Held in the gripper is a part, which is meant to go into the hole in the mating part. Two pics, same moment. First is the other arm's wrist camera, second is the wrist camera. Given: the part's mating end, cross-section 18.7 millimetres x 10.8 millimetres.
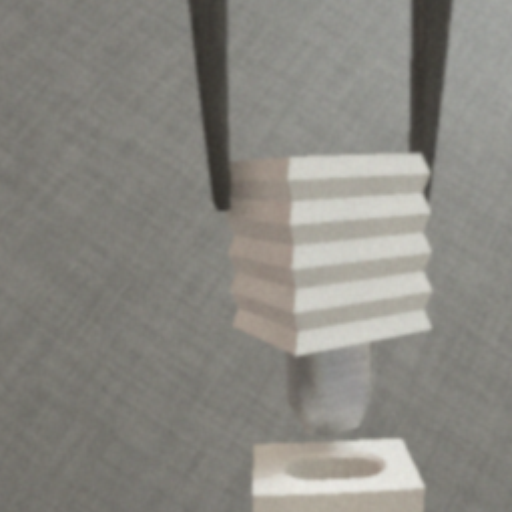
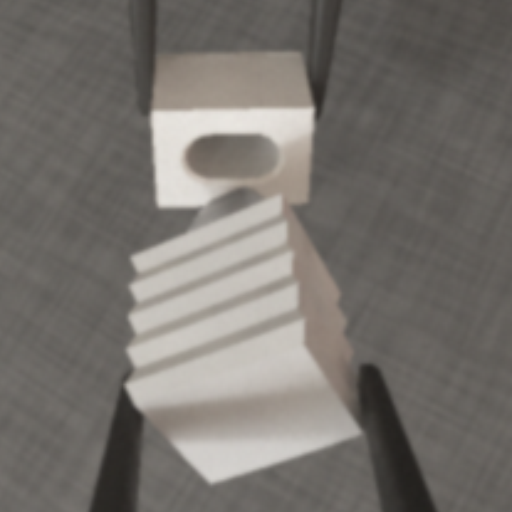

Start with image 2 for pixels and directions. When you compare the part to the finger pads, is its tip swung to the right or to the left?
Left
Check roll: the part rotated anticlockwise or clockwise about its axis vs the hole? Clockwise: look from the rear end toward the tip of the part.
Anticlockwise
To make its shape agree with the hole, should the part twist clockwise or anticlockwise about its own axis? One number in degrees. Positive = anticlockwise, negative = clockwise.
-26
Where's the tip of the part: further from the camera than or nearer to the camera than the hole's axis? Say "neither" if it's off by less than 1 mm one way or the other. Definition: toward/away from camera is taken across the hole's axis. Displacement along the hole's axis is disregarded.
Further
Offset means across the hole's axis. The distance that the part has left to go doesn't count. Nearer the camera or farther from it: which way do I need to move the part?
Nearer the camera.
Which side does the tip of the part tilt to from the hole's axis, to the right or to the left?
Left
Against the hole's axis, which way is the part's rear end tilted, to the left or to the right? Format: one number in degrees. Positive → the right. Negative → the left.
2
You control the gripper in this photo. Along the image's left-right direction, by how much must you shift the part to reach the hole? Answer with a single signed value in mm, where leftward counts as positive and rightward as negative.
-0.8 mm
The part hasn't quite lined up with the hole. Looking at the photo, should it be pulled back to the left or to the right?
It should be pulled back to the right.
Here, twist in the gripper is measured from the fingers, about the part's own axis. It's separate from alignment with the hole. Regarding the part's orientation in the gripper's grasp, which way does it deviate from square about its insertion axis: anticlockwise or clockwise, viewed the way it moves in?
Anticlockwise
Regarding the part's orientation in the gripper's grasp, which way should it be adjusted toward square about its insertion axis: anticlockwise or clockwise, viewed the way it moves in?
Clockwise
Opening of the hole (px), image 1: (333, 465)
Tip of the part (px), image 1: (332, 426)
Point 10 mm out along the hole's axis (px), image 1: (333, 417)
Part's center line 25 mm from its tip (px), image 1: (328, 305)
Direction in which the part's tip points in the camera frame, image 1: [0.04, 0.98, 0.19]
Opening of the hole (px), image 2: (233, 159)
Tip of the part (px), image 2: (231, 206)
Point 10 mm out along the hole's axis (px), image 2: (234, 189)
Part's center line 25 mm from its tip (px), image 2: (240, 293)
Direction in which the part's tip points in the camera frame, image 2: [-0.03, -0.55, 0.84]
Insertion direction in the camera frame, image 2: [0.00, -0.55, 0.84]
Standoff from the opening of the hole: 0.0051 m
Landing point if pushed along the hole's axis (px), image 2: (230, 190)
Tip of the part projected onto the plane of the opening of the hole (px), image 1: (332, 449)
